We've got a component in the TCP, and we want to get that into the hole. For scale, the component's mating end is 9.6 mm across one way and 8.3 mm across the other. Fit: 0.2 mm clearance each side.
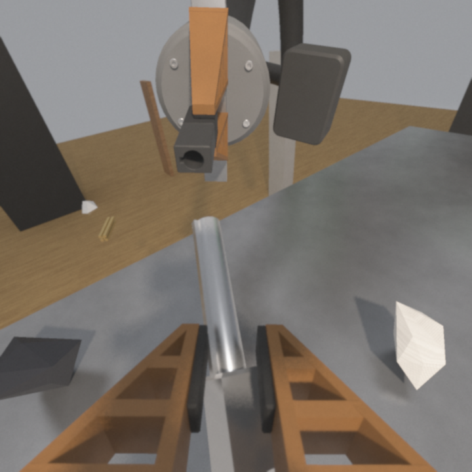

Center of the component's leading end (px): [207, 223]
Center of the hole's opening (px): [193, 160]
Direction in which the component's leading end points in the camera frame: [-0.18, -0.86, 0.47]
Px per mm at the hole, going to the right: 2.5
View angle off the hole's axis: 30°
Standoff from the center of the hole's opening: 30.6 mm
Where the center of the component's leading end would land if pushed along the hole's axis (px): [213, 175]
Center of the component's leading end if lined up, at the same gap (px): [181, 207]
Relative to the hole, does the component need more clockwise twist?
No.
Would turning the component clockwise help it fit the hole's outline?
No.
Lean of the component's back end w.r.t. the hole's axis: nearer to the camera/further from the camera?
Further
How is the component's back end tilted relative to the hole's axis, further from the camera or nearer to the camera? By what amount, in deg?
Further, 13°
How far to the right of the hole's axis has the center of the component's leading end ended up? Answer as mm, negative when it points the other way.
9.3
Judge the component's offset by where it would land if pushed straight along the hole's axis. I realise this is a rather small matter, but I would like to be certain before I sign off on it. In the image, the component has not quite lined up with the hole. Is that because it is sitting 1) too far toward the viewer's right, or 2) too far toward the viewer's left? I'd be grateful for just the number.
1
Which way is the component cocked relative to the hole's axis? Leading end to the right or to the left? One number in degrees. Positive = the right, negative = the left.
-14
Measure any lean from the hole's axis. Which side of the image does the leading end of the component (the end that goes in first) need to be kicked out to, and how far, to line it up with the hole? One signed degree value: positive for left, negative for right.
-14°
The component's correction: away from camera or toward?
Toward the camera.
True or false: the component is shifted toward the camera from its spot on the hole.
False
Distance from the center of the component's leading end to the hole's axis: 10.6 mm
